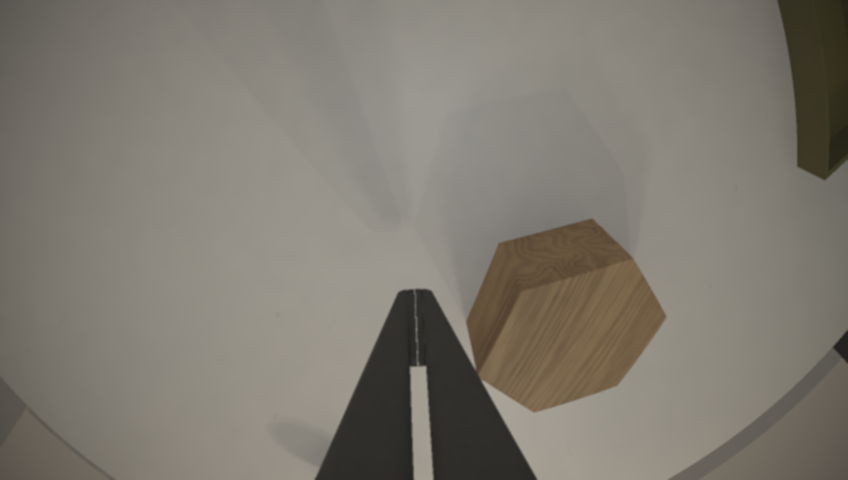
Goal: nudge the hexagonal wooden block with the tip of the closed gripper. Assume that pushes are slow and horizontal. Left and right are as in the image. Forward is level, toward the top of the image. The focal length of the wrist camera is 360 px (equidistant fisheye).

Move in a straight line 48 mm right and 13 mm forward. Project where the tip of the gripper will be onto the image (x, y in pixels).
(542, 258)

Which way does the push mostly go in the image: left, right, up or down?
right

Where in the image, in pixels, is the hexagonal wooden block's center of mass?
(565, 321)

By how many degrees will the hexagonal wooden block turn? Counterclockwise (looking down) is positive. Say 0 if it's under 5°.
-26

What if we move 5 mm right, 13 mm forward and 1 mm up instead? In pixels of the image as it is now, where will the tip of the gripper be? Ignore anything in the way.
(428, 264)

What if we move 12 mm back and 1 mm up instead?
(415, 319)
